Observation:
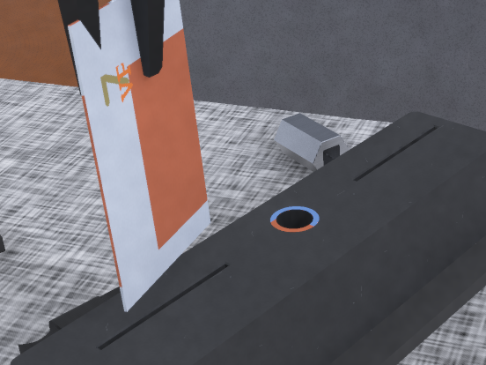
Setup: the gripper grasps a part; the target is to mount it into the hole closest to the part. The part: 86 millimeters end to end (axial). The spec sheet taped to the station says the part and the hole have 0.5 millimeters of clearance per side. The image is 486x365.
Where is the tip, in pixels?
[170, 264]
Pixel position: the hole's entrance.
[166, 303]
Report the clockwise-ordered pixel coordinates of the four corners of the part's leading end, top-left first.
[206, 224], [208, 225], [129, 309], [126, 309]
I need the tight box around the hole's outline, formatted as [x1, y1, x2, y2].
[98, 263, 227, 347]
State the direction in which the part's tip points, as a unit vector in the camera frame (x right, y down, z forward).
[0.09, 0.88, 0.47]
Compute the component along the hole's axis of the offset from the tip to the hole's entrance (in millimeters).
11.8
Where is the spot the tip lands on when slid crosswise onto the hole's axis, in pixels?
[162, 272]
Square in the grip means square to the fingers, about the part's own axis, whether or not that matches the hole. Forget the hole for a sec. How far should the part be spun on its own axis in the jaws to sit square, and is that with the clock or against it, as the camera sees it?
18 degrees with the clock
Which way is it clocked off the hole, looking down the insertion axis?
Counterclockwise
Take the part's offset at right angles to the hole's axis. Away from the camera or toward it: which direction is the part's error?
Away from the camera.
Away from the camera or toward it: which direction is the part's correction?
Toward the camera.
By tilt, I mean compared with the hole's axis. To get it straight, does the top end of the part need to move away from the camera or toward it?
Toward
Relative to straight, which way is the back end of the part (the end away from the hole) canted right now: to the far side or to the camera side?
Far side
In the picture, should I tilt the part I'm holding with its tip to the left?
Yes
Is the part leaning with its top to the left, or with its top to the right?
Top to the left
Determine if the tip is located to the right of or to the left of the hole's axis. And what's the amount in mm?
2.9 mm right
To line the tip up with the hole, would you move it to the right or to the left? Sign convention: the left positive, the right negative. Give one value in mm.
2.9
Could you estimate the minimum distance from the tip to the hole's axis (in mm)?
4.7
